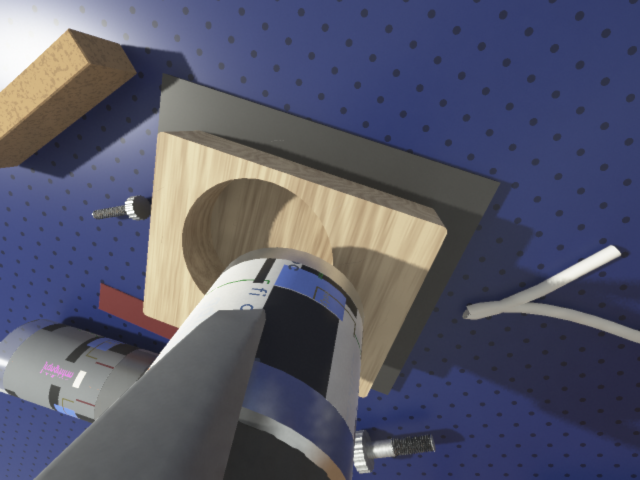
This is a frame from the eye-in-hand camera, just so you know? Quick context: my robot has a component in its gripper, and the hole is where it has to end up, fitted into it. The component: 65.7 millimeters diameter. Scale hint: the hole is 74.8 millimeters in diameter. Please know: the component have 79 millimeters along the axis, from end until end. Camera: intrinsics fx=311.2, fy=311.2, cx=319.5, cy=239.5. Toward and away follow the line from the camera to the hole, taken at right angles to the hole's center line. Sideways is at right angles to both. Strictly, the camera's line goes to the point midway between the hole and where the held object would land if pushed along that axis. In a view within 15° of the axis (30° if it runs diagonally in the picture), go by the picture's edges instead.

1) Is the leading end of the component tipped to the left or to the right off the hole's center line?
Left
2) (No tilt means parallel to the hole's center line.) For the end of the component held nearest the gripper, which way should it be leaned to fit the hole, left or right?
left
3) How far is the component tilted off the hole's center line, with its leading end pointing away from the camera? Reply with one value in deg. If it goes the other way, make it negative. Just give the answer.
-7
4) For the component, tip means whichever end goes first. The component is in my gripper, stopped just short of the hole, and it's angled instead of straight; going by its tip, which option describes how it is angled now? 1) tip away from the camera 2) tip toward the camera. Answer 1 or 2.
2
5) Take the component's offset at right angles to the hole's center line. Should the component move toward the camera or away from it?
toward
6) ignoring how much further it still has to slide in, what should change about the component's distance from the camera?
make it closer
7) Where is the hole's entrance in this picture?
[254, 257]
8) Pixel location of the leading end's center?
[289, 308]
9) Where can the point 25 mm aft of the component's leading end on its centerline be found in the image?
[272, 354]
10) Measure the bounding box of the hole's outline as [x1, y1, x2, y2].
[181, 178, 332, 324]
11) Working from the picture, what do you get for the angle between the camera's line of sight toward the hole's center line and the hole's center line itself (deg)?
32
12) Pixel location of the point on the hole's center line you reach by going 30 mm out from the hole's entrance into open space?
[225, 288]
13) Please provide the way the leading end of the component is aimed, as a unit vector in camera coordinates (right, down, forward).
[0.17, -0.48, 0.86]
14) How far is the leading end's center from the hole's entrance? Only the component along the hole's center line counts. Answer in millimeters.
12.9 mm
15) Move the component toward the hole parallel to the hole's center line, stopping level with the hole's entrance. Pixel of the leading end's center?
[296, 294]
